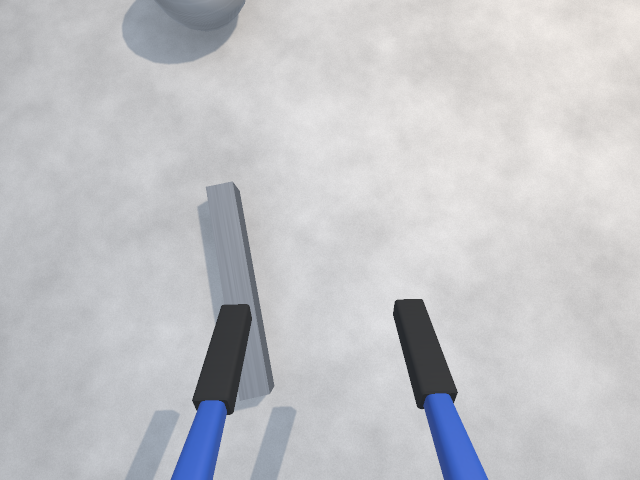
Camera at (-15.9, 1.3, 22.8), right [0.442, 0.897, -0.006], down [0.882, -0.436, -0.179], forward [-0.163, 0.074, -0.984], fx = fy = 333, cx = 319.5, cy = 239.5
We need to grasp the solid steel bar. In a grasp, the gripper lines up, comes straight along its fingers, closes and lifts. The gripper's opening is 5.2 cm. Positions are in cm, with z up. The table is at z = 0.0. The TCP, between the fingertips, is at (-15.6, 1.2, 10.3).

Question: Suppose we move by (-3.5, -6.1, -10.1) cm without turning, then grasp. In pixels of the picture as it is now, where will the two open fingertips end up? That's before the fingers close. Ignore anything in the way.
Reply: (178, 299) and (256, 297)

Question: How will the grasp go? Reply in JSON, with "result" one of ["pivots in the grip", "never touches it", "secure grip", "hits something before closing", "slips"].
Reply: {"result": "hits something before closing"}

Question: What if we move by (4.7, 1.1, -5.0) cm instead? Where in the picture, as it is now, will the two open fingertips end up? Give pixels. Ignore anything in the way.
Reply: (331, 385) and (436, 382)

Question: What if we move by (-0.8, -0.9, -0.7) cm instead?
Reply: (226, 303) and (359, 299)
